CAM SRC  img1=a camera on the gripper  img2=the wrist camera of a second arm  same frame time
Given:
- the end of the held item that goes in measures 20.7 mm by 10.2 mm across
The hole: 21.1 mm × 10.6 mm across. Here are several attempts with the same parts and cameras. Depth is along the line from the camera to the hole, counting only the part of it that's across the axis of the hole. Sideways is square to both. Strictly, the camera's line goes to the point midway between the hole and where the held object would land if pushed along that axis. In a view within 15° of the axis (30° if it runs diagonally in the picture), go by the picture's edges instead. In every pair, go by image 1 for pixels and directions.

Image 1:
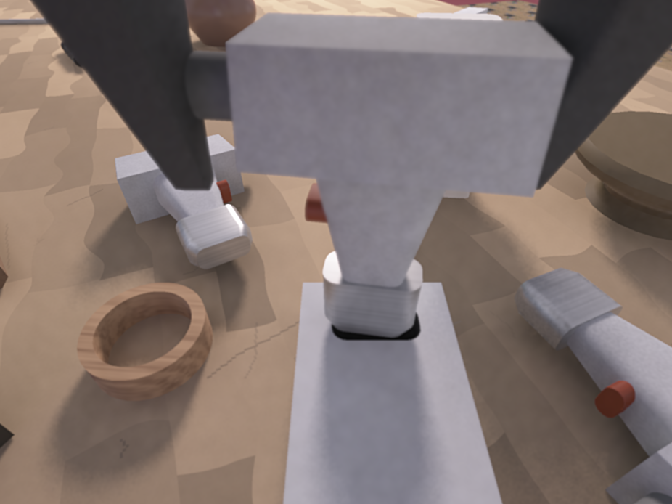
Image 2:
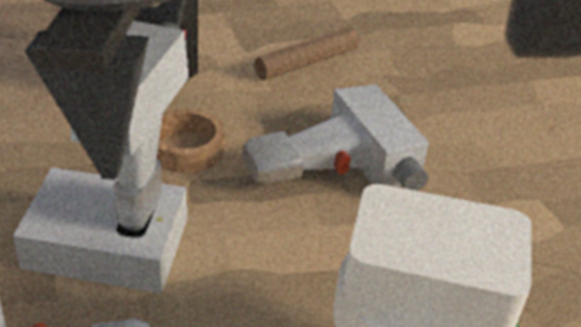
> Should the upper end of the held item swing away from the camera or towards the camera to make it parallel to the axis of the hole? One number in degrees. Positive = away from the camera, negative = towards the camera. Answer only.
0

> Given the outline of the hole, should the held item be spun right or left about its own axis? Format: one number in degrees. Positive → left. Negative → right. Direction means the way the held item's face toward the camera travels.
-9

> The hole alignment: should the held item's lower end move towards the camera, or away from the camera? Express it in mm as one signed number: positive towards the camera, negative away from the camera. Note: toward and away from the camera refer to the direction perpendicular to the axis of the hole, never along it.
0.2
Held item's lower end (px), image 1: (368, 320)
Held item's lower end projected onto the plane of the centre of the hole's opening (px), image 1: (368, 320)

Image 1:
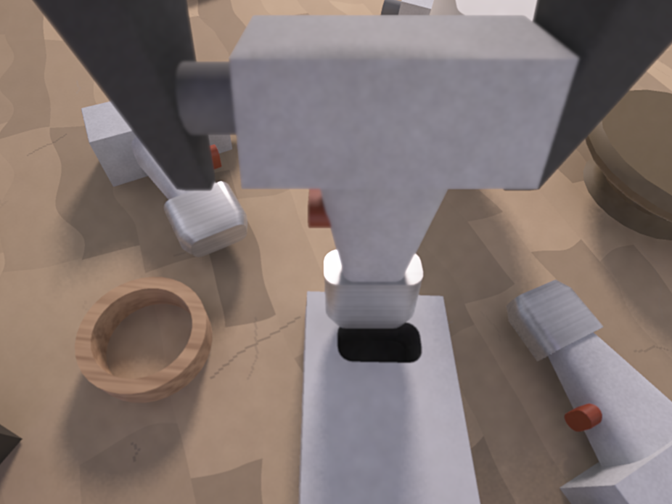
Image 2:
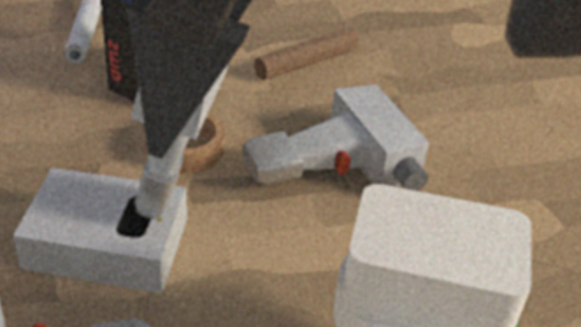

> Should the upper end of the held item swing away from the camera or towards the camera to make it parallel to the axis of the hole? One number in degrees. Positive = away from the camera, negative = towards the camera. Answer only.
-8

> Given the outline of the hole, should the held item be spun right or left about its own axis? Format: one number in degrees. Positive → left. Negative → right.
-1

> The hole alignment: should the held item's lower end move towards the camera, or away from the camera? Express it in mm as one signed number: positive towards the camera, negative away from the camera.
3.1
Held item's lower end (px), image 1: (368, 313)
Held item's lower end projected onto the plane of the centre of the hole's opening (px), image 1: (365, 321)

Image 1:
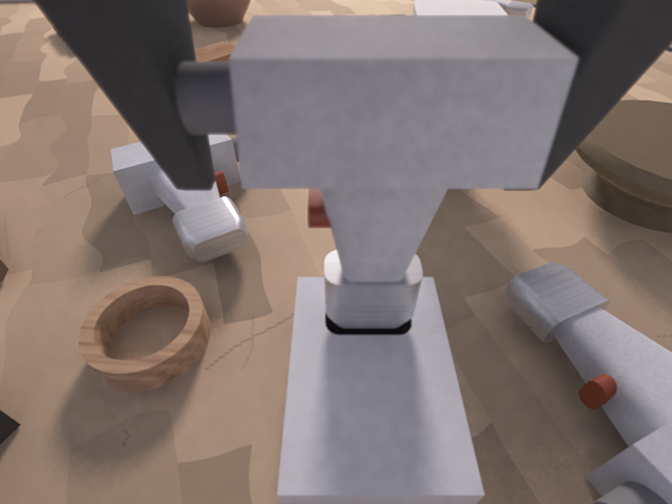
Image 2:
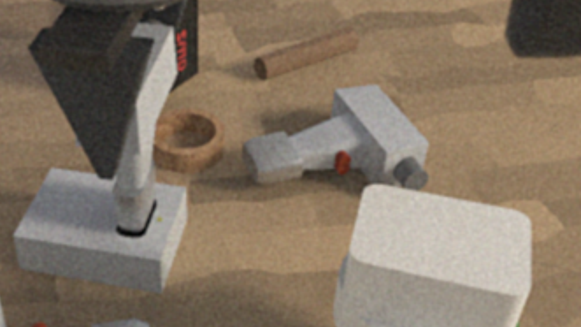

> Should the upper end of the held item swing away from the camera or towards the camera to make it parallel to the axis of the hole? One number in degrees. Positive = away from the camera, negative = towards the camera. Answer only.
0

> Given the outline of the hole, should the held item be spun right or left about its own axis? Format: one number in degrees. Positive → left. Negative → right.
0

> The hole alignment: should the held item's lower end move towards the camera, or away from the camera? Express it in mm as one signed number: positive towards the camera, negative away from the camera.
0.0
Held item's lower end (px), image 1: (368, 313)
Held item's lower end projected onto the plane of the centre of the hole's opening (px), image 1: (368, 316)

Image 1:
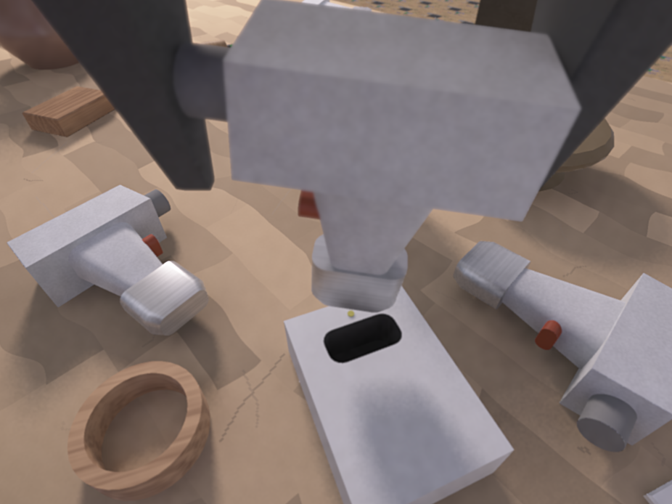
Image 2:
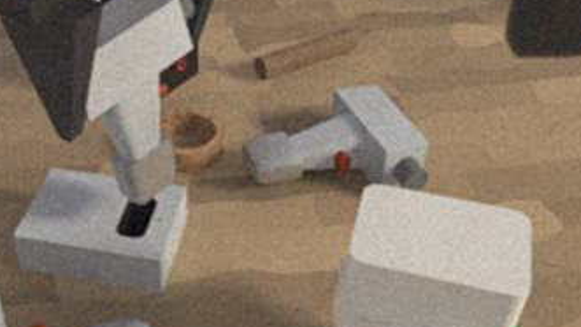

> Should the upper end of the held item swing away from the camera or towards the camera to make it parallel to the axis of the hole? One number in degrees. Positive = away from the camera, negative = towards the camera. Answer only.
8

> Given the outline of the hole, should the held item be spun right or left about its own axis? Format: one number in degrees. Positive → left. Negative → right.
-29

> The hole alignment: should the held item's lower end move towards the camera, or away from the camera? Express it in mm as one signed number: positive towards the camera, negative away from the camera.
3.9
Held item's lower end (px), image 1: (352, 295)
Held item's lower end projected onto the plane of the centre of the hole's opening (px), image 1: (351, 324)

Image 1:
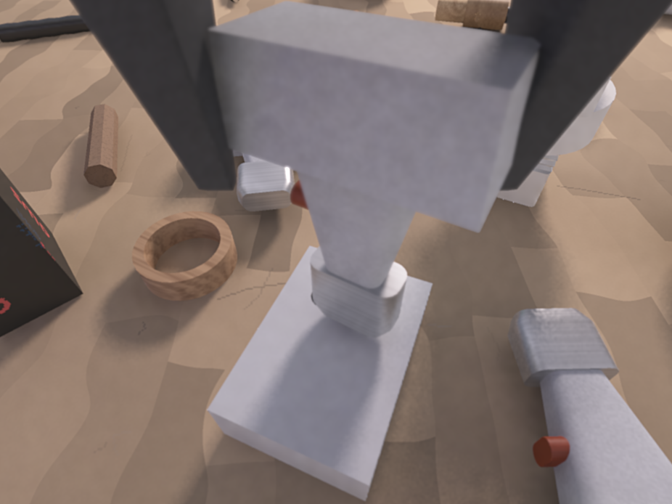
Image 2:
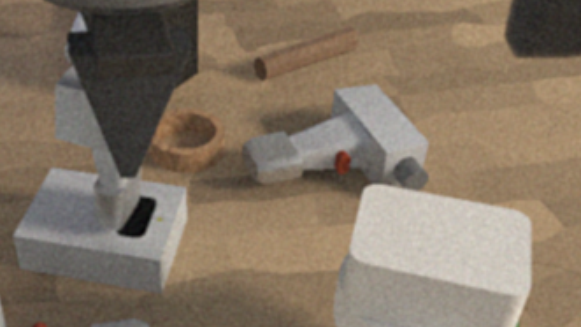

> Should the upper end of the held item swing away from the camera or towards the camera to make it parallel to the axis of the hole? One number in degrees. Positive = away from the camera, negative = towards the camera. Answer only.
-4

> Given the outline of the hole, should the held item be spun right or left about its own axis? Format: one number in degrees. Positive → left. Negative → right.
-7

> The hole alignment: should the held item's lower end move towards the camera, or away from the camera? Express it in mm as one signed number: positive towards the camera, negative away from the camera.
-6.3
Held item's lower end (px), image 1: (355, 313)
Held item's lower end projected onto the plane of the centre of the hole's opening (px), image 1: (354, 320)

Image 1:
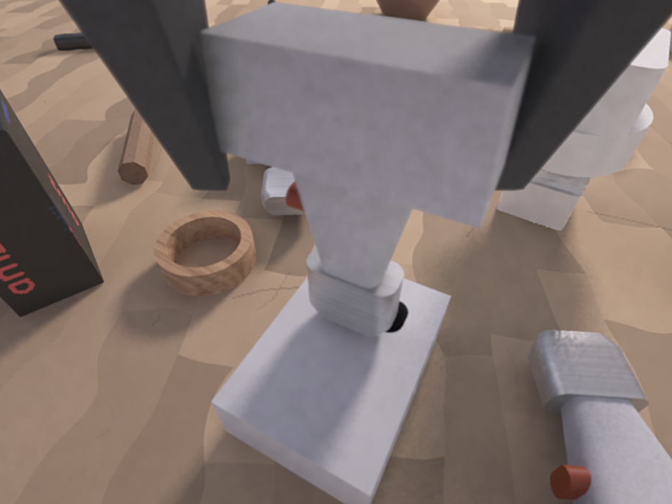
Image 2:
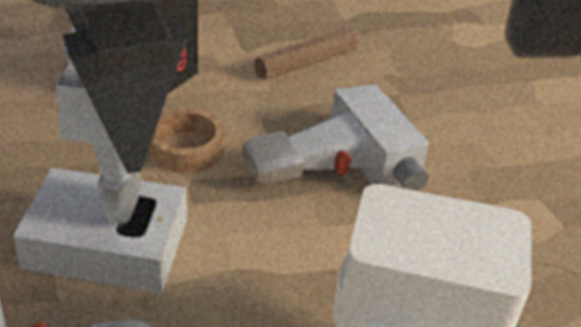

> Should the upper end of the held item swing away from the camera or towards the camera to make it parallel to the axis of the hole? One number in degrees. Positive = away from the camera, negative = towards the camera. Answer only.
0

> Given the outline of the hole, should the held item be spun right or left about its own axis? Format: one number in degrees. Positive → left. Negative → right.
1

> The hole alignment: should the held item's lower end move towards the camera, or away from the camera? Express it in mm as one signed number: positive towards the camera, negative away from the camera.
-4.6
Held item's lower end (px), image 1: (352, 313)
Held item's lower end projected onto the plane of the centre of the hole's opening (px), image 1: (351, 318)
